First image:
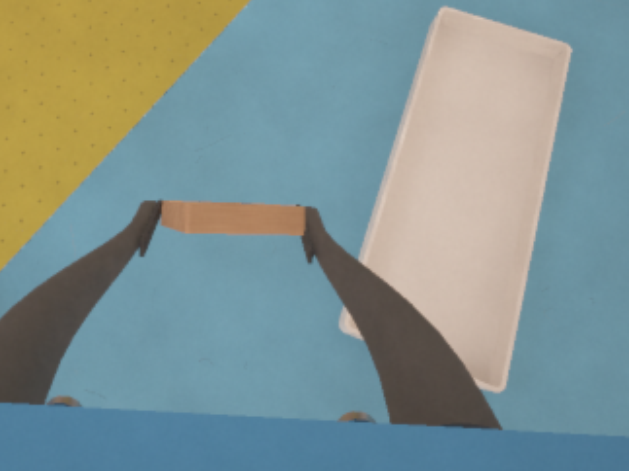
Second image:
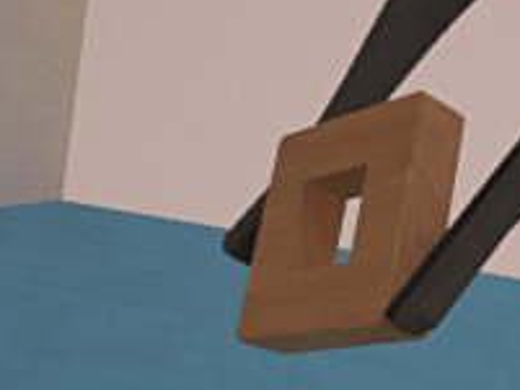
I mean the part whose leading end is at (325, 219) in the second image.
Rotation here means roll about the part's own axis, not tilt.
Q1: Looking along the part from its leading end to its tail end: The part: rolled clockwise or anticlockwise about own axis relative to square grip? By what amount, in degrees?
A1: Anticlockwise, 19 degrees

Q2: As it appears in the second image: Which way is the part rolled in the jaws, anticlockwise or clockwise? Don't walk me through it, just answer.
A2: Anticlockwise

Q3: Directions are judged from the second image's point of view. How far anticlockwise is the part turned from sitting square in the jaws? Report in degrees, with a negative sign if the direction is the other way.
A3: +19

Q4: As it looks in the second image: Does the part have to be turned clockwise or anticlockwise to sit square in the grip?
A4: Clockwise
